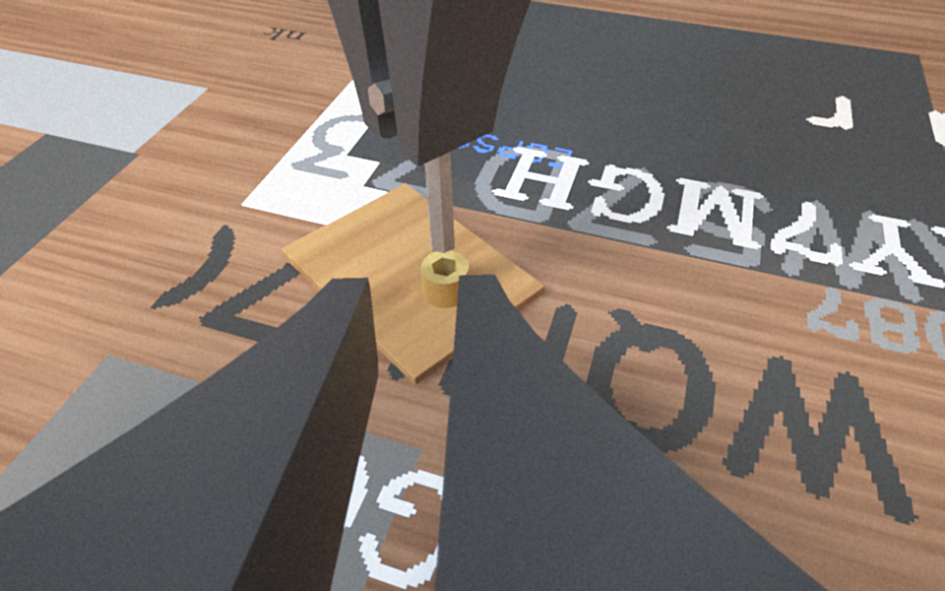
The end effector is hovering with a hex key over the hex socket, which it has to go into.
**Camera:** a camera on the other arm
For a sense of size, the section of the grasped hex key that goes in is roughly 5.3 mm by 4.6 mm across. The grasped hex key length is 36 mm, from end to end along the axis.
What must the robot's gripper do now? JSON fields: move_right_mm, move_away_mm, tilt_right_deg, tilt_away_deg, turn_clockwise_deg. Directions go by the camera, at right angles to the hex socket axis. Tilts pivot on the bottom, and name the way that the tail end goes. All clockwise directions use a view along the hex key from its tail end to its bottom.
{"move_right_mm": 0.2, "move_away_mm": -0.8, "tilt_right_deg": 1, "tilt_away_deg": -12, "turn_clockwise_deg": -3}
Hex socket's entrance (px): (444, 266)
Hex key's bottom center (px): (442, 247)
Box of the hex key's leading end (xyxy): [431, 241, 454, 253]
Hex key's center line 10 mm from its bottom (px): (440, 203)
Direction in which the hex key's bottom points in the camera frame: [0.03, 0.82, 0.58]
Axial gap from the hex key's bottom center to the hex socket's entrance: 0.0047 m
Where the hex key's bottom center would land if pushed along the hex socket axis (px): (443, 263)
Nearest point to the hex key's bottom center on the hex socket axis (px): (443, 250)
